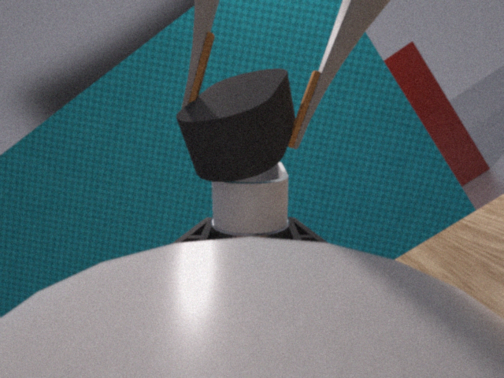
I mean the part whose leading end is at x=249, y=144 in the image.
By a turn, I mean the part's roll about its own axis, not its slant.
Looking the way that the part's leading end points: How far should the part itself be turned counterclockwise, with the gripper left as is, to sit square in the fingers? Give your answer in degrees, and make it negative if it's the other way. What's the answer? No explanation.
11
